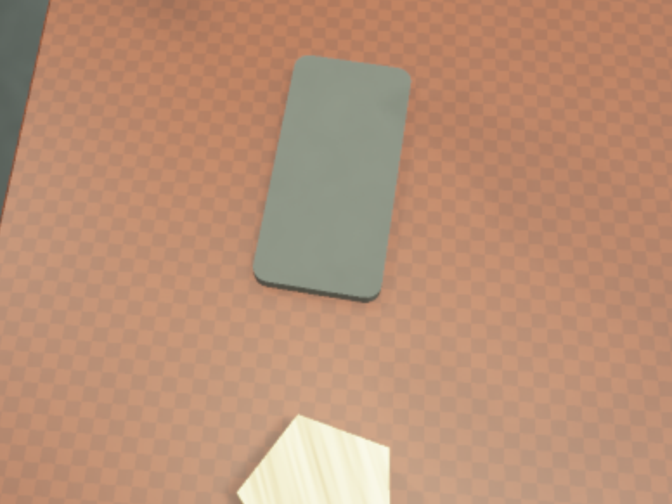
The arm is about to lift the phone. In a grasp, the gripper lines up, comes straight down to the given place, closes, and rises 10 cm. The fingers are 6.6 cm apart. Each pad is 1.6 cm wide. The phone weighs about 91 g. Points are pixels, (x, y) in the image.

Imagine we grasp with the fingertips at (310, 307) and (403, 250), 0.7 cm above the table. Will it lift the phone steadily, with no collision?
No
